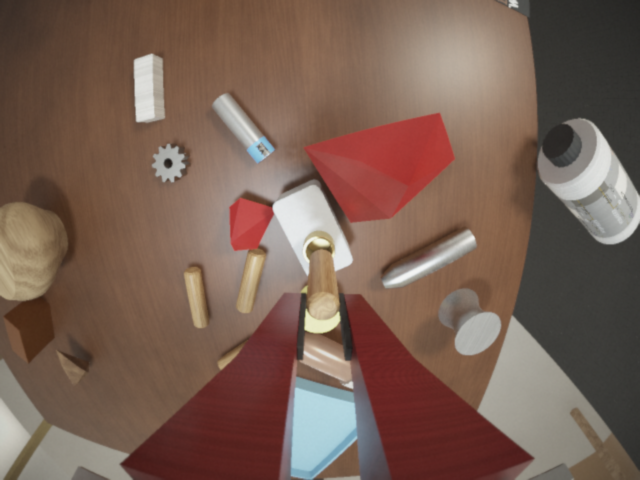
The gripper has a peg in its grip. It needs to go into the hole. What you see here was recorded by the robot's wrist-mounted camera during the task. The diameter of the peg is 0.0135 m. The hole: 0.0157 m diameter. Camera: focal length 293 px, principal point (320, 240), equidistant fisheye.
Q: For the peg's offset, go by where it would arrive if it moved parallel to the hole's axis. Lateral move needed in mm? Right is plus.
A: -1 mm
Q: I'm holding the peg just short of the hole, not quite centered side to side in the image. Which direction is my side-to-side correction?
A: Leftward.
